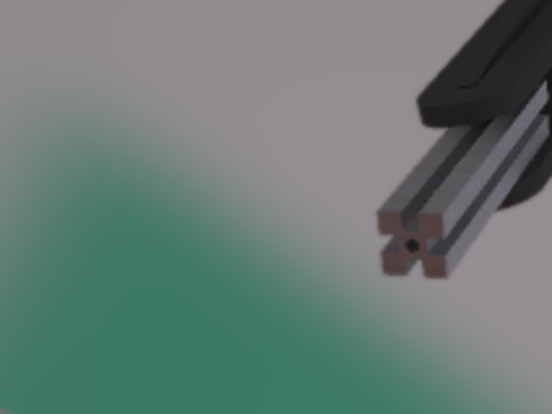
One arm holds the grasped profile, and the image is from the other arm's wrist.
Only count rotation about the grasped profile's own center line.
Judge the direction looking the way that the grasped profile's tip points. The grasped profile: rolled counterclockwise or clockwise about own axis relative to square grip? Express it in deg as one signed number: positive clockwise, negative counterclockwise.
-10

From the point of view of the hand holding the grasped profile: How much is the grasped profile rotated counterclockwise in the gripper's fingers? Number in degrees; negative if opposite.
10

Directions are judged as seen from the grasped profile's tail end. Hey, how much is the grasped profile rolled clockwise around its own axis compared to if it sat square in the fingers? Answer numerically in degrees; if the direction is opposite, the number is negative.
-10
